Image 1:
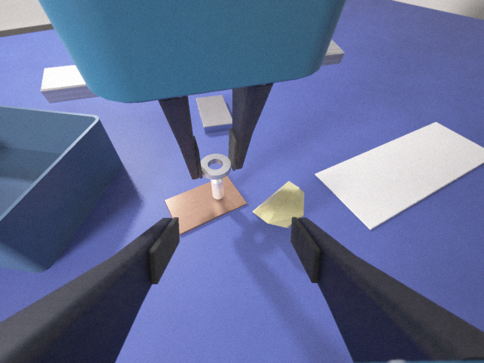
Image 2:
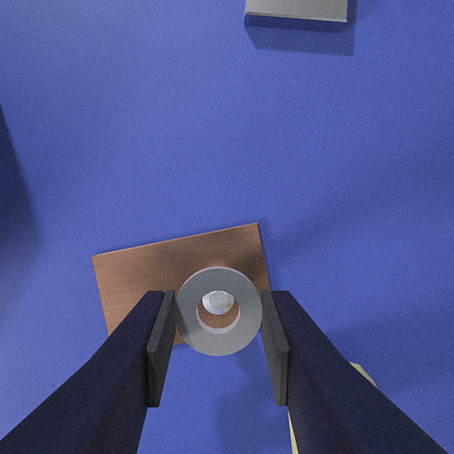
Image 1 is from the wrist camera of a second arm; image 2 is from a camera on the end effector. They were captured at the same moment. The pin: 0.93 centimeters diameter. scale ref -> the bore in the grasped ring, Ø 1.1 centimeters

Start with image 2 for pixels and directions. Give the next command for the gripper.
It's lined up and straight, so slide it straight on.
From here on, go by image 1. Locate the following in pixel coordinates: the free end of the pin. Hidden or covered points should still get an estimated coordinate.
(216, 177)
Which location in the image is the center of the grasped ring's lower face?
(215, 168)
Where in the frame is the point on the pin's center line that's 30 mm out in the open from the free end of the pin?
(213, 147)
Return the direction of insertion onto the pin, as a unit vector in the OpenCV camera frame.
[-0.02, 0.66, 0.75]
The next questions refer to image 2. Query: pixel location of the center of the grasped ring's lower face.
(218, 308)
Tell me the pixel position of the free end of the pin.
(218, 300)
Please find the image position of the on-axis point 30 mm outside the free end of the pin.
(218, 330)
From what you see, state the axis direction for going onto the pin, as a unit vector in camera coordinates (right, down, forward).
[-0.03, -0.04, 1.00]
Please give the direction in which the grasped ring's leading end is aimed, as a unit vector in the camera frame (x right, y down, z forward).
[-0.03, -0.04, 1.00]
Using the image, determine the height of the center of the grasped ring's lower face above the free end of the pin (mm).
10
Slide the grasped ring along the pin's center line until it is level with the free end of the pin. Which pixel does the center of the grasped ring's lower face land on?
(218, 300)
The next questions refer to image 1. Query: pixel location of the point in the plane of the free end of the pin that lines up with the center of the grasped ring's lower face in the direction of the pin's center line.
(216, 177)
